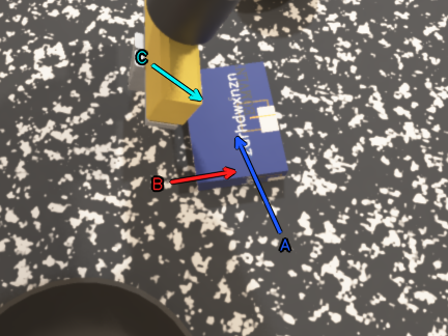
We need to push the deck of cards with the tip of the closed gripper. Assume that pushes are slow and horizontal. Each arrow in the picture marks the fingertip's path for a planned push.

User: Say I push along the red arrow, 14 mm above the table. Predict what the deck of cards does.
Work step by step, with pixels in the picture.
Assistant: The push goes from [171, 182] to [233, 171].
In the picture, it goes mostly right.
The center of mass is at [231, 124].
The push's line passes below the center of mass.
Pushing right, below the center of mass, turns it counterclockwise.
Answer: It slides, and turns counterclockwise by about 30° (seen from above).
